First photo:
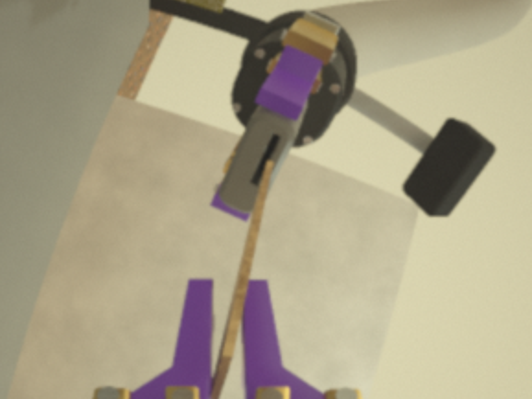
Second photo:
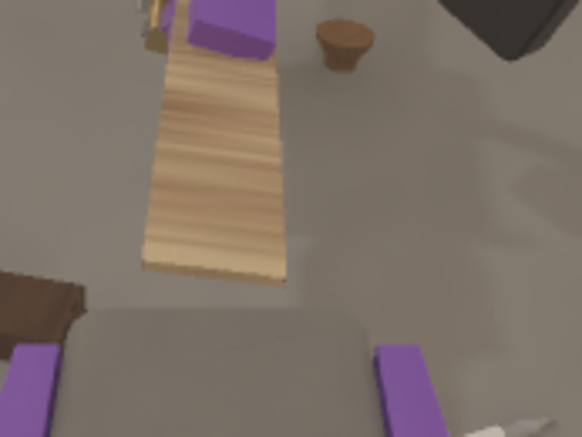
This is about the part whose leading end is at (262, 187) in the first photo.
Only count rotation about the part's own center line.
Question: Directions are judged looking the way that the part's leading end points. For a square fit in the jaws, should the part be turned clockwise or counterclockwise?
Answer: Counterclockwise
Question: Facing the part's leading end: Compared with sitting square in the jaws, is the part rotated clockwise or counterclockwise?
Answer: Counterclockwise
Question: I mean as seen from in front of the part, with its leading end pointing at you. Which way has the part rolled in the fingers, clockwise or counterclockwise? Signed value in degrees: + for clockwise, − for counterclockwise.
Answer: -12
